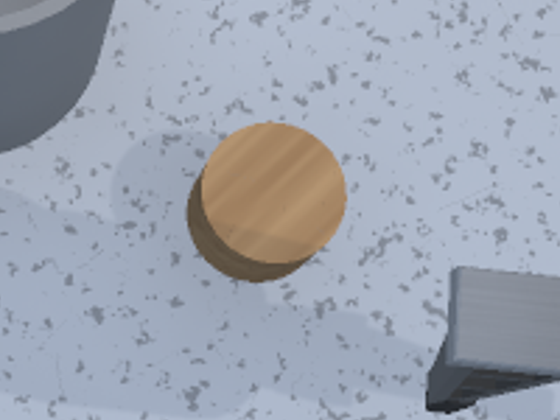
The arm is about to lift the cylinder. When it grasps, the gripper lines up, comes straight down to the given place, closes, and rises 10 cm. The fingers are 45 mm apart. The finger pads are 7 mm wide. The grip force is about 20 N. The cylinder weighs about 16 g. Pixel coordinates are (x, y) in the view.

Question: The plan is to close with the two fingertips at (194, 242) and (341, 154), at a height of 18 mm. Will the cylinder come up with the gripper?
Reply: Yes
